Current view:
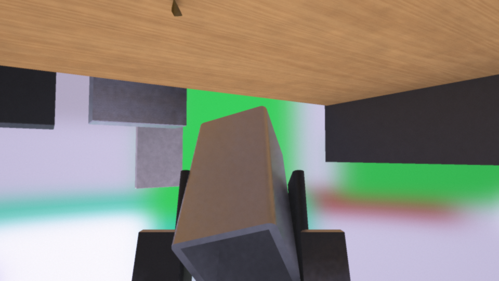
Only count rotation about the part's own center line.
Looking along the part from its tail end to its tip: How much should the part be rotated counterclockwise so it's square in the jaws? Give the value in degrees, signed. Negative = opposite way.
-19
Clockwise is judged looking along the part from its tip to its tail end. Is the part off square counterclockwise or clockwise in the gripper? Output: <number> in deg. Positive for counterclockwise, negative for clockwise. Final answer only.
-19
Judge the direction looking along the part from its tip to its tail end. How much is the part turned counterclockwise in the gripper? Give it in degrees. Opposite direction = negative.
-19
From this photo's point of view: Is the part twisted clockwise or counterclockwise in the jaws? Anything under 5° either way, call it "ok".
Counterclockwise
